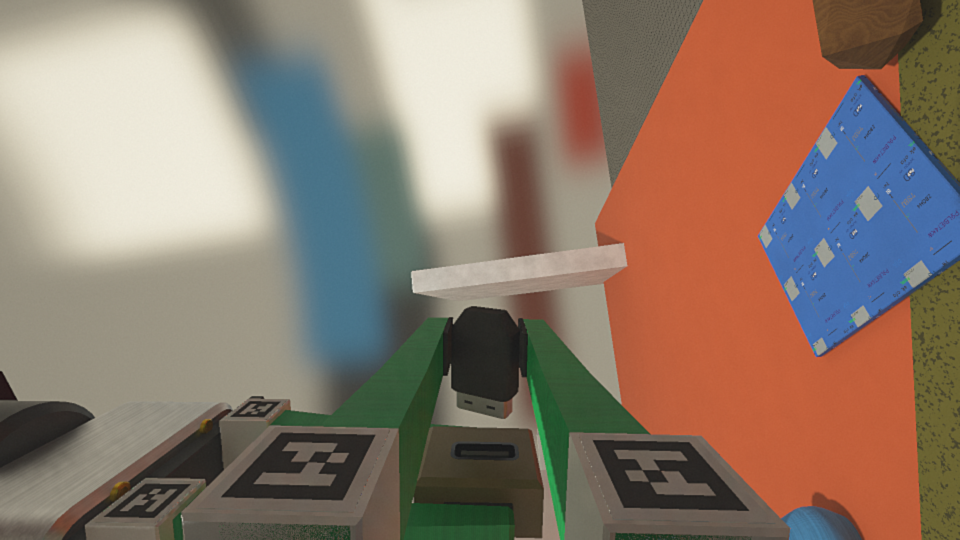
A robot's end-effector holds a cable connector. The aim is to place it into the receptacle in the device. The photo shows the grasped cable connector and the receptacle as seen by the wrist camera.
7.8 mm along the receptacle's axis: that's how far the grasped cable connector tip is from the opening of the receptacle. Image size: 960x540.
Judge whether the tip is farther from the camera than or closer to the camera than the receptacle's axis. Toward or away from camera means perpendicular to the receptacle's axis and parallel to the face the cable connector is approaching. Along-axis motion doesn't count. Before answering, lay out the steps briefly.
Tip at (484, 409), receptacle at (484, 450)
Gap along the axis ≈ 7.8 mm
Pushed straight in, it lands at (483, 431)
Its miss has a component of 18.8 px farther from the camera
Scale that way ≈ 1.73 px/mm
Offset = 18.8 / 1.73 = 10.9 mm
=> farther
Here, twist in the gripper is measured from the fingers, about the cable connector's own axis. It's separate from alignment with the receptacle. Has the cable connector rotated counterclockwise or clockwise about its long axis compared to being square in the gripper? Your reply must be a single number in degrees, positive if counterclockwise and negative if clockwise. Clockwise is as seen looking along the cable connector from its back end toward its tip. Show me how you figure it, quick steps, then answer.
Across its tip, its midline runs from (460, 403) to (509, 415)
Square in the fingers, that would run from (456, 408) to (511, 409)
So it's rolled about 25° clockwise
=> -25
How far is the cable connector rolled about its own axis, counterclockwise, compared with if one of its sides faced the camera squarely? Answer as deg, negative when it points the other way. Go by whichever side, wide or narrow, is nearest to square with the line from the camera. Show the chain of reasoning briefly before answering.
Across its tip, its midline runs from (460, 403) to (509, 415)
Square to the camera, that would run from (456, 408) to (511, 409)
So it's rolled about 26° clockwise
=> -26
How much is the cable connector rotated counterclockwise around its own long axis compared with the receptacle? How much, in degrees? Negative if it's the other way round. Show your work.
Across its tip, its midline runs from (460, 403) to (509, 415)
Matched to the receptacle, that would run from (456, 408) to (511, 409)
So it's rolled about 25° clockwise
=> -25
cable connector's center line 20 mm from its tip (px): (485, 349)
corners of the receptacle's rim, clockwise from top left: (455, 443), (514, 444), (515, 458), (453, 457)
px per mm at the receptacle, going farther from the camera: 1.9
